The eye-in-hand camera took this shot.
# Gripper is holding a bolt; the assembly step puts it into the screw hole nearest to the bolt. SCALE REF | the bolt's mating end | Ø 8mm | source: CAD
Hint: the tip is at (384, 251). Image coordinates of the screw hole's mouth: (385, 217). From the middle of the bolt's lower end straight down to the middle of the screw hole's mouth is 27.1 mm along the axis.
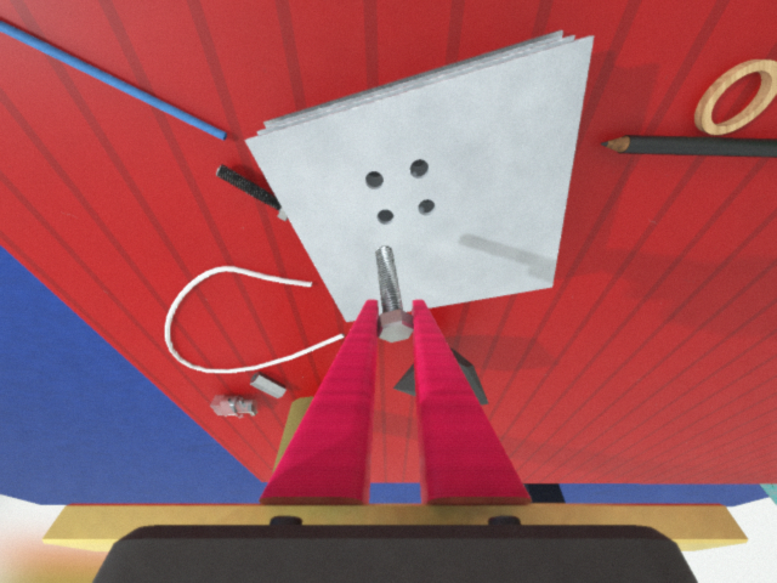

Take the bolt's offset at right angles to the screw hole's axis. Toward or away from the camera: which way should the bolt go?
Toward the camera
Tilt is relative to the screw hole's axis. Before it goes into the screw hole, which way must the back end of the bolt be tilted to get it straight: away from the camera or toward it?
The back end must be tilted 8.2° toward the camera.
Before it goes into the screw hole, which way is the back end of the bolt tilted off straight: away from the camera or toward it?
The back end is tilted 8.2° away from the camera.
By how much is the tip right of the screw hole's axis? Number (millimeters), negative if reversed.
0
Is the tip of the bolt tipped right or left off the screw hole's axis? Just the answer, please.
Left
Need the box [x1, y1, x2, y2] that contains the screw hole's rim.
[377, 209, 394, 224]
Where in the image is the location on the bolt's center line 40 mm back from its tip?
(395, 329)
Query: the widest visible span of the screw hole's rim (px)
17 px
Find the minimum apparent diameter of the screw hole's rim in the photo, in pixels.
15 px
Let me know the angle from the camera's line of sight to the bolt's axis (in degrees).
43.9°
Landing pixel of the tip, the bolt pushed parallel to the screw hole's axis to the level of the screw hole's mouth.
(385, 220)
